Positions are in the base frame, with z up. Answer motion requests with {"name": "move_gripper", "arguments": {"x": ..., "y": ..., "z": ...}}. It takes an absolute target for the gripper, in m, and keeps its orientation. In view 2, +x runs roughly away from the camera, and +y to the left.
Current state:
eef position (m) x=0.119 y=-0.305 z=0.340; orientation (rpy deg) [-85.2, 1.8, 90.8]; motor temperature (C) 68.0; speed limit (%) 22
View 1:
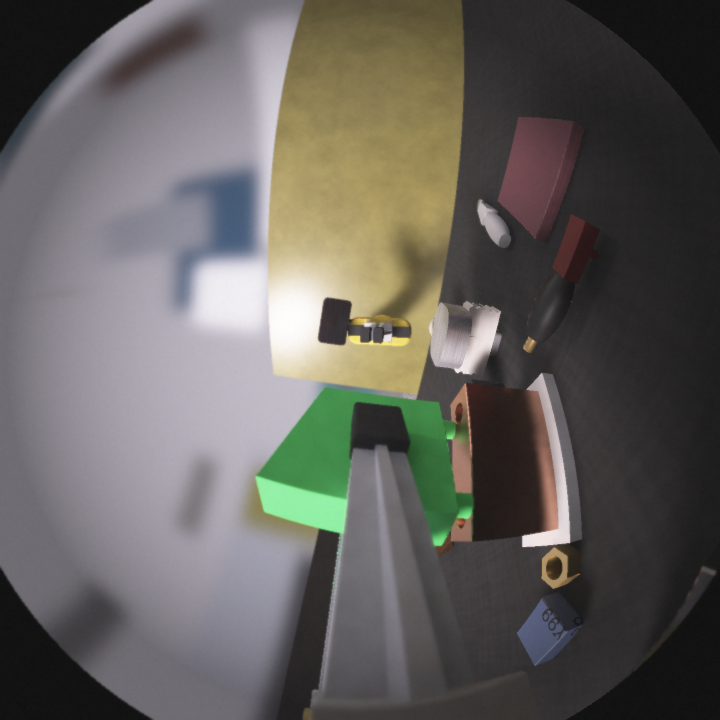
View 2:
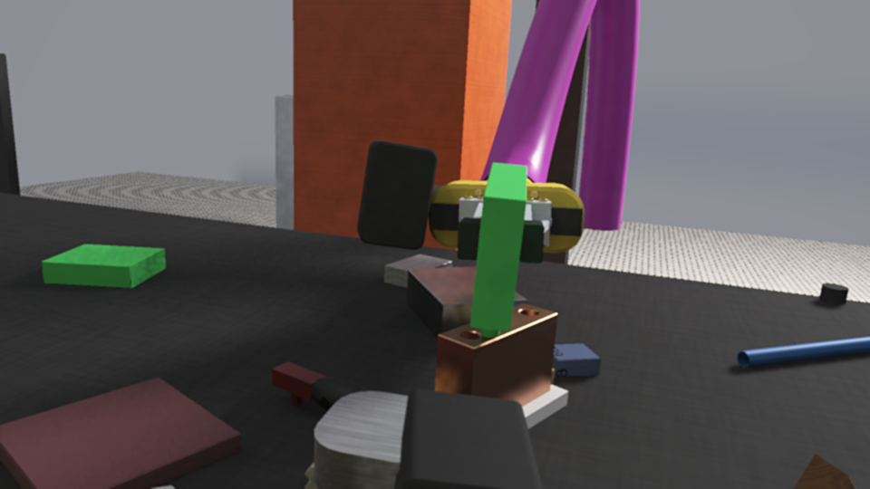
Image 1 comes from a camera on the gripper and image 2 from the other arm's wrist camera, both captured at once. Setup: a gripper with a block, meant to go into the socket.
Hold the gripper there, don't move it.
{"name": "move_gripper", "arguments": {"x": 0.119, "y": -0.305, "z": 0.340}}
